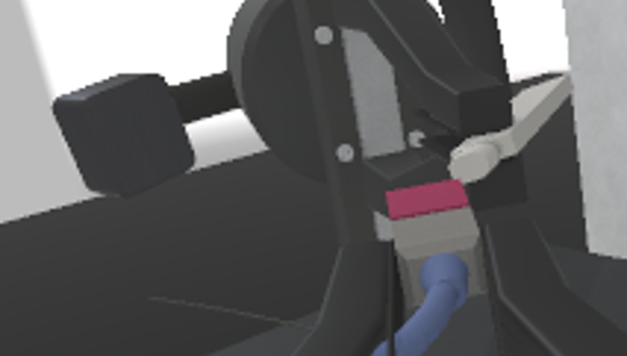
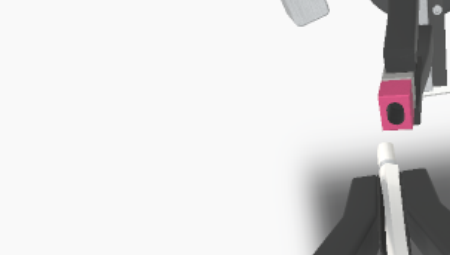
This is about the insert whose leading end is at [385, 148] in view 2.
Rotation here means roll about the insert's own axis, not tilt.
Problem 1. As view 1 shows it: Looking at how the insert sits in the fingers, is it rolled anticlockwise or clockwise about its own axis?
Anticlockwise
